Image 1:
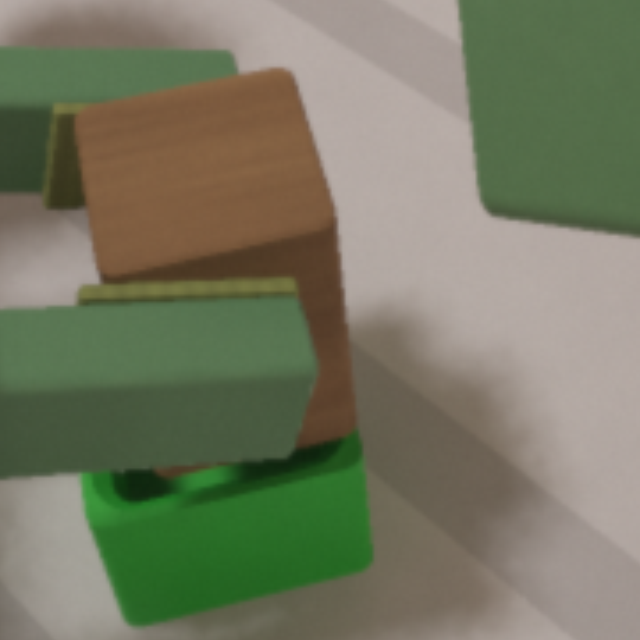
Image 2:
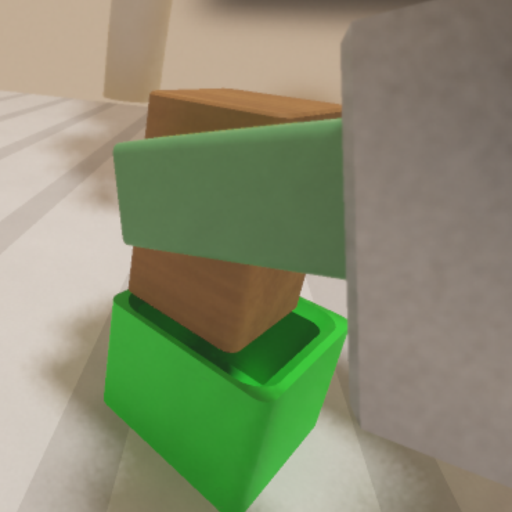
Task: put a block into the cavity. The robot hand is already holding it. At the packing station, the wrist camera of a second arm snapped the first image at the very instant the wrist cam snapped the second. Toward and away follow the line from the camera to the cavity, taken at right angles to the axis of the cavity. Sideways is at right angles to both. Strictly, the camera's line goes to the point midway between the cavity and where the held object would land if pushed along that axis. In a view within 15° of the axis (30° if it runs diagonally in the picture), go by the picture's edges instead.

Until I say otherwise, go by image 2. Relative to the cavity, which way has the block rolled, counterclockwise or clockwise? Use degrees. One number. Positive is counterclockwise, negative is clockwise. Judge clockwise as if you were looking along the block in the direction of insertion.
0

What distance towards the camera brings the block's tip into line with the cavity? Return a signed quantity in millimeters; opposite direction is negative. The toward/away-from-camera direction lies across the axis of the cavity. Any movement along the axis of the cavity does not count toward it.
+2

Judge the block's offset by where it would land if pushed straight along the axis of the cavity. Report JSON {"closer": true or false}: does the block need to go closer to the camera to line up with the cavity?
{"closer": true}

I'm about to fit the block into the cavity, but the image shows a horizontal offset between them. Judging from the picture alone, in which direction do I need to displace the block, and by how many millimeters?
Right, 4 mm.

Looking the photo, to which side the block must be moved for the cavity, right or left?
Right
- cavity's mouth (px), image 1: [205, 381]
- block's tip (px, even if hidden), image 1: [241, 374]
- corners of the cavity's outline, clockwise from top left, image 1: [88, 322], [287, 277], [332, 446], [112, 499]
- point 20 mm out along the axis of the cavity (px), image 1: [181, 275]
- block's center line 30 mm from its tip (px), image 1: [208, 207]
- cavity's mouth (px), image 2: [229, 309]
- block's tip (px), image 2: [211, 297]
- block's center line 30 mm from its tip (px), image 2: [241, 141]
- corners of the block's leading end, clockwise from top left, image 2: [126, 289], [197, 257], [296, 305], [230, 356]
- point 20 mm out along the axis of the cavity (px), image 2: [251, 207]
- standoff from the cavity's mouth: 0 mm
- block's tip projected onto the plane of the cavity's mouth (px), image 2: [210, 298]
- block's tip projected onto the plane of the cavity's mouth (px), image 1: [241, 375]
